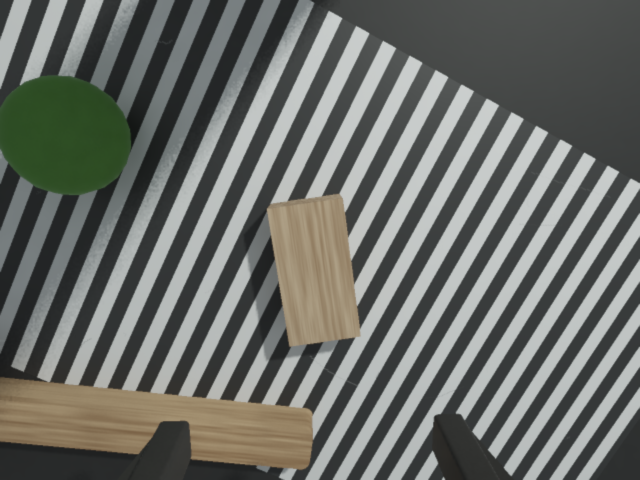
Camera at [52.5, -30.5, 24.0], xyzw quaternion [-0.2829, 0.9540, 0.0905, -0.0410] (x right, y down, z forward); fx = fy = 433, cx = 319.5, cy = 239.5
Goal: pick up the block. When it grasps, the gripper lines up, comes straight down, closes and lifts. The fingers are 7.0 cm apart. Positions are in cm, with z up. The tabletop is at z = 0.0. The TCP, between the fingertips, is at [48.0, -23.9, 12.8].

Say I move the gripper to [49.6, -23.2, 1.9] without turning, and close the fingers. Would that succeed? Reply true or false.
false

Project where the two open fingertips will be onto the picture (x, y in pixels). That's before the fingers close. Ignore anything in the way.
[212, 303] and [344, 300]
